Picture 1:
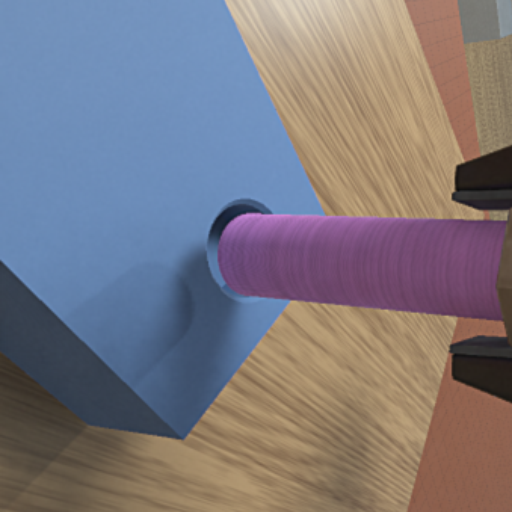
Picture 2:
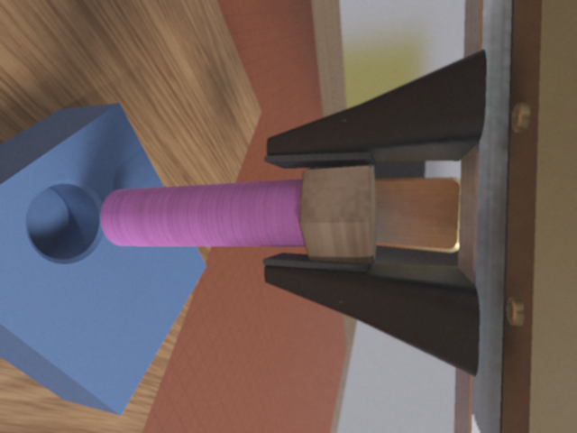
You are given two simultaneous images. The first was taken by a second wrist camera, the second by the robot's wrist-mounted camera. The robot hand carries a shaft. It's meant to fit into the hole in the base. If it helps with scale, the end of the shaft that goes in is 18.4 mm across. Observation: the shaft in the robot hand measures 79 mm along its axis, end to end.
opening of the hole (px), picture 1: [250, 251]
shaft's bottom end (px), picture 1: [252, 255]
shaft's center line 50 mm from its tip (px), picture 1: [456, 267]
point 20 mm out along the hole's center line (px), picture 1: [317, 251]
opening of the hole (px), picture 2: [70, 221]
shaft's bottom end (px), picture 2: [123, 217]
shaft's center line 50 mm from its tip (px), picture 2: [268, 213]
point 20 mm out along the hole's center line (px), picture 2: [121, 223]
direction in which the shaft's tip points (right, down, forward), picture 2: [-0.95, 0.02, 0.30]
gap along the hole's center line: 10.5 mm
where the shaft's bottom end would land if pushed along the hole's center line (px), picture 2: [99, 216]
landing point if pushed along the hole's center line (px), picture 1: [215, 254]
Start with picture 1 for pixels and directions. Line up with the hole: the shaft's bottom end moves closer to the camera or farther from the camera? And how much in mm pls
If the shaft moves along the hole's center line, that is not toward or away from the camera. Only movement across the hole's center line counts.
farther, 10.4 mm
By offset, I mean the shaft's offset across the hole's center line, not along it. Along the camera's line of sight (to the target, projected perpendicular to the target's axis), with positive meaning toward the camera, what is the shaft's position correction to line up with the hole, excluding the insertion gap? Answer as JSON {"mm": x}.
{"mm": -10.4}
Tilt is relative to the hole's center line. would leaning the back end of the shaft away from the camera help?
yes
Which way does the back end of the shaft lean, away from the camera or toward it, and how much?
Toward the camera, 2 degrees.
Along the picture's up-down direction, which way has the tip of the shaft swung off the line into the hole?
Upward
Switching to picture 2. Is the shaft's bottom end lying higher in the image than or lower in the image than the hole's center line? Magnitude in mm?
higher, 1.8 mm
